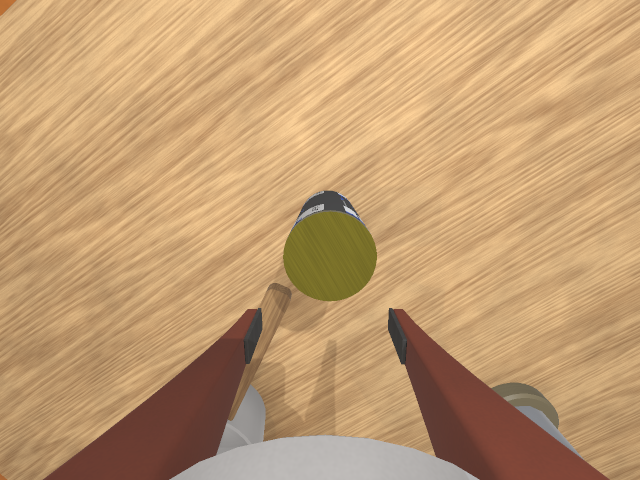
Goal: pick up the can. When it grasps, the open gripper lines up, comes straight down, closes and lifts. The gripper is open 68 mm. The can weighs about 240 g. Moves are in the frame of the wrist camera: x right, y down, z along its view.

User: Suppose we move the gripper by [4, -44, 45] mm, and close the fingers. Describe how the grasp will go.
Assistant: It's held firmly, and lifts cleanly.

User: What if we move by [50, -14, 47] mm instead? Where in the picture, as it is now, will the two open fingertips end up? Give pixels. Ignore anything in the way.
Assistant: [346, 280] and [444, 280]

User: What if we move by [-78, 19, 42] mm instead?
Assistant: [158, 330] and [258, 330]

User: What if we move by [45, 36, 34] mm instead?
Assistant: [340, 360] and [445, 361]

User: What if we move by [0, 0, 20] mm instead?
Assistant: [268, 310] and [380, 310]

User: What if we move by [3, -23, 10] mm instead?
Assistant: [271, 273] and [389, 273]

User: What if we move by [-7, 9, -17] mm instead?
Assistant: [241, 346] and [382, 347]

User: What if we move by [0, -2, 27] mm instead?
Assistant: [270, 304] and [378, 304]

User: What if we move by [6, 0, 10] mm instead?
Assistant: [276, 314] and [395, 314]
